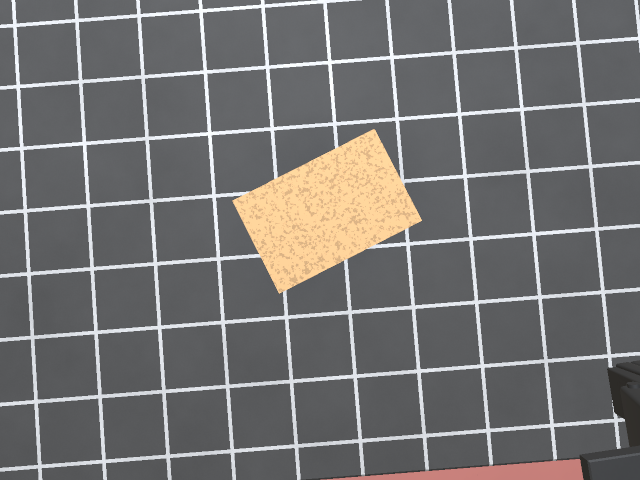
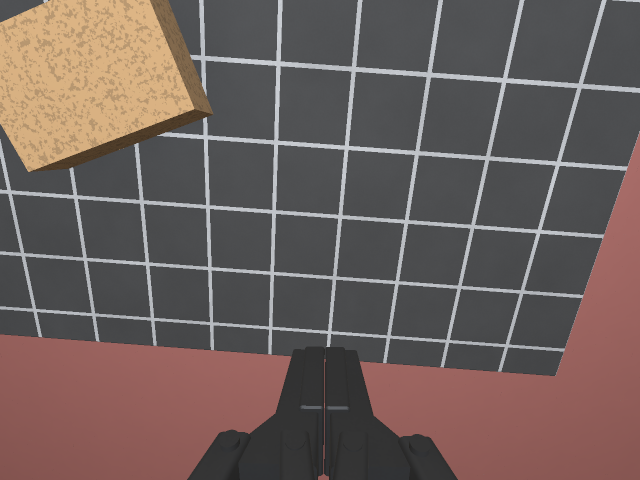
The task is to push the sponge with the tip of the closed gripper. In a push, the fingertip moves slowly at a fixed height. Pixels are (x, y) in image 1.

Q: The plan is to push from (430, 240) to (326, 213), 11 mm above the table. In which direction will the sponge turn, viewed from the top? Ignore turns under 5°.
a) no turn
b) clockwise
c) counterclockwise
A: c
